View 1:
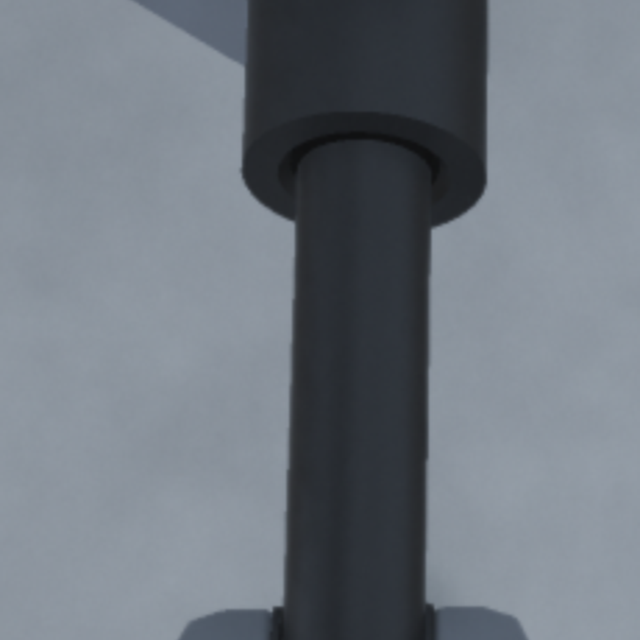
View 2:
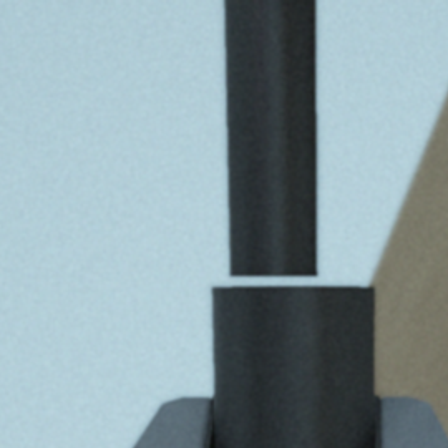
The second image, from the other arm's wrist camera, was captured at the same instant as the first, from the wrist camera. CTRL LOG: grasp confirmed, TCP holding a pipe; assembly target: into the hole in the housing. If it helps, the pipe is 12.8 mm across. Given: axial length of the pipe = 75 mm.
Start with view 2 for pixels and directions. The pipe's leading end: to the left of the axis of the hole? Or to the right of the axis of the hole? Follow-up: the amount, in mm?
Left, 3 mm
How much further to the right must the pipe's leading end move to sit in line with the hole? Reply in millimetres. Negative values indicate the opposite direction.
+3
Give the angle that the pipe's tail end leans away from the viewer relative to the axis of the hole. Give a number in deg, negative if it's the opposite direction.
0
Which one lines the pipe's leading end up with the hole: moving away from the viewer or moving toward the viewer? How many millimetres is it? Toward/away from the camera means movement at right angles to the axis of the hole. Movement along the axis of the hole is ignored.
0 mm
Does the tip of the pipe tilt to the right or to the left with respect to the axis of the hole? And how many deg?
0 deg
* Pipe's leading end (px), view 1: (364, 175)
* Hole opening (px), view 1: (364, 178)
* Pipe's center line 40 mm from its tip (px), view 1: (354, 584)
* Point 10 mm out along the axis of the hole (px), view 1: (362, 274)
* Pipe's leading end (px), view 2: (273, 277)
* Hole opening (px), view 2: (293, 285)
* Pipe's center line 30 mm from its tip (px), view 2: (270, 57)
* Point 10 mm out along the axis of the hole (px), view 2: (292, 215)
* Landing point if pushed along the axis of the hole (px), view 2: (273, 285)
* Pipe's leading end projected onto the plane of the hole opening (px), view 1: (365, 163)
